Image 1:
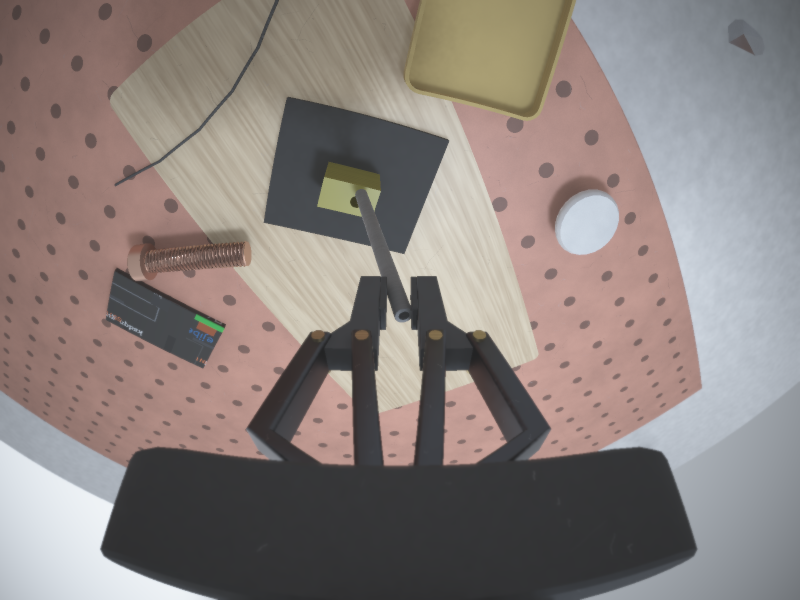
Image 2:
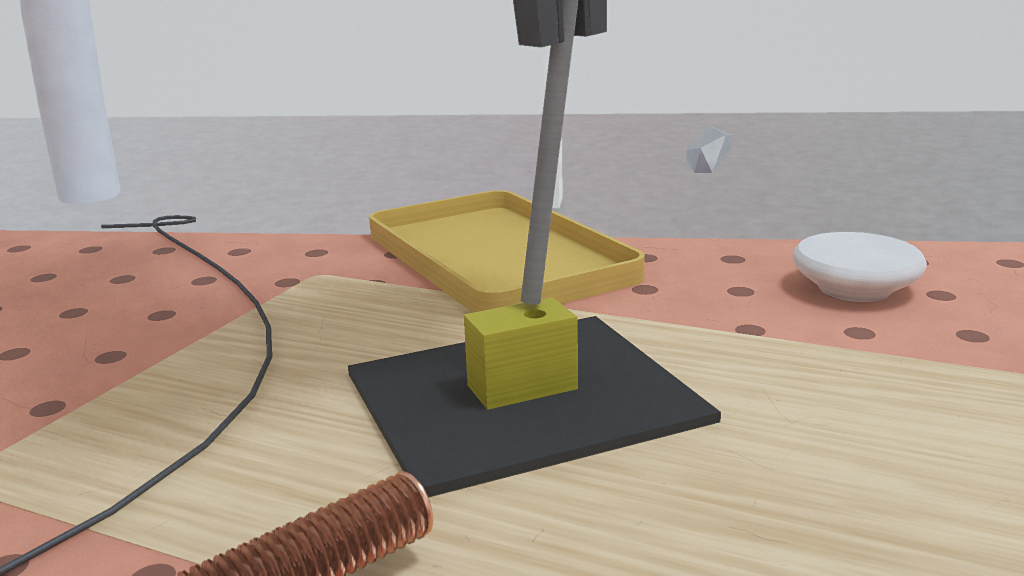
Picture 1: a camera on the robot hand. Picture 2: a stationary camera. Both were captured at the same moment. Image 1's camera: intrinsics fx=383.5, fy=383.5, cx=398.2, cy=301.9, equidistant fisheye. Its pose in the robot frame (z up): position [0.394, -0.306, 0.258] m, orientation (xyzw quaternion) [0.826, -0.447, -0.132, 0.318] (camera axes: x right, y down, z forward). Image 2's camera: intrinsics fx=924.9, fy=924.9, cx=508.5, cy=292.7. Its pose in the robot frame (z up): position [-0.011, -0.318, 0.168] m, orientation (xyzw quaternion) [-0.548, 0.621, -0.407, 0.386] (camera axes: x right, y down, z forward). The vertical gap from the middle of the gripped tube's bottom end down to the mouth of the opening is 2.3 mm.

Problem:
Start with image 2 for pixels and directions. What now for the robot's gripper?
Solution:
Swing the gripped tube's back end 8 deg left and 5 deg closer to the camera, pivoting on its leading end. Move the gripped tube 1.5 mm right and 6.8 mm closer to the camera. Then guide it straight in.
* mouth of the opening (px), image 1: (356, 202)
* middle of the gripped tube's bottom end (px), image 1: (361, 194)
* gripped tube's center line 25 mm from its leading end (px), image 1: (367, 212)
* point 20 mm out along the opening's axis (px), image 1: (355, 216)
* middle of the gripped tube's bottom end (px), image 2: (530, 301)
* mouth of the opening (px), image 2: (535, 313)
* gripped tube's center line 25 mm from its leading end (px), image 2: (538, 236)
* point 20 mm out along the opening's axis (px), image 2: (533, 263)
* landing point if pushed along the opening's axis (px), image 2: (530, 306)
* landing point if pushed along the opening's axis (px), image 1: (361, 193)
